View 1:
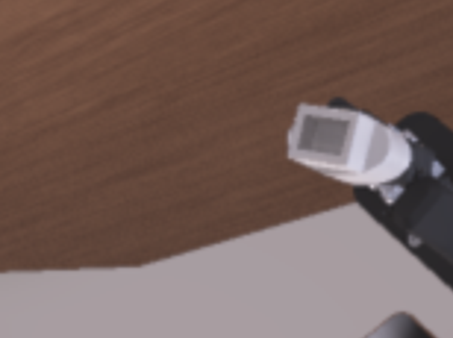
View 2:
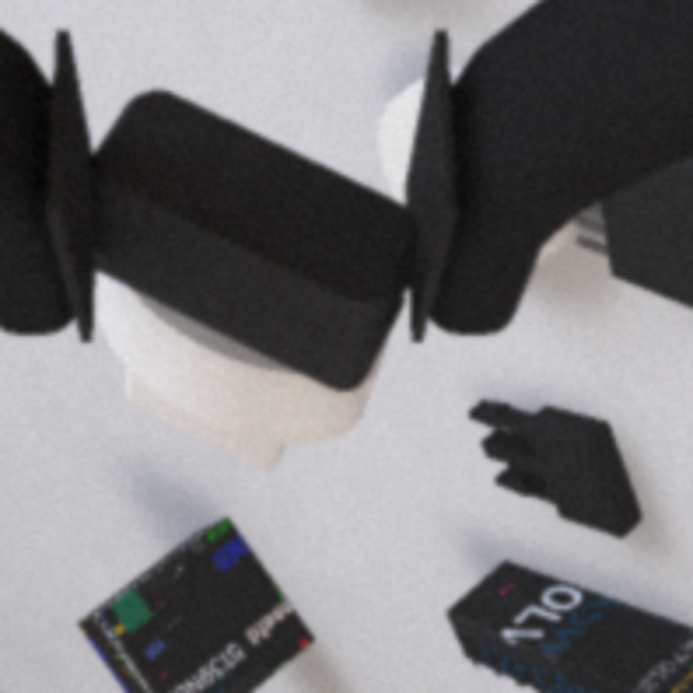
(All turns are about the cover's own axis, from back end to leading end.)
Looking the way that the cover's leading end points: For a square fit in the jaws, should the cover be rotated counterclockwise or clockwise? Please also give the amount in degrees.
Counterclockwise, 27°
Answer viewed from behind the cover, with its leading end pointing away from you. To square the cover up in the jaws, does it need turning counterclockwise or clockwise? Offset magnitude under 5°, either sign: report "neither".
Counterclockwise
